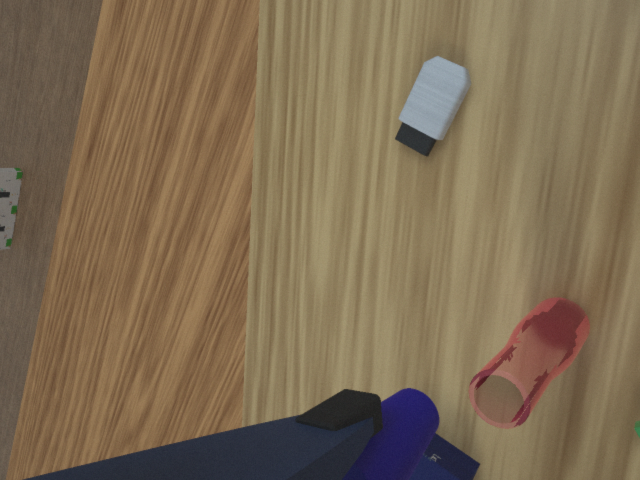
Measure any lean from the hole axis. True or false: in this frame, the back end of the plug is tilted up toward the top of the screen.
False
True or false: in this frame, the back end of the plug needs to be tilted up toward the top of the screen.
True
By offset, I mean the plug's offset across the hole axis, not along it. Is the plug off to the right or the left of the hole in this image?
The left
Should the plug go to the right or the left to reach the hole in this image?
The right
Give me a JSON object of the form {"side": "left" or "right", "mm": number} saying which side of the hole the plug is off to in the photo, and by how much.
{"side": "left", "mm": 3.0}
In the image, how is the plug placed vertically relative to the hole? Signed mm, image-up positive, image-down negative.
+20.4 mm
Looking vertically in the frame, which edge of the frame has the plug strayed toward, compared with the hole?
The top edge
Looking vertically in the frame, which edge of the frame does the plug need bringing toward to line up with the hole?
The bottom edge
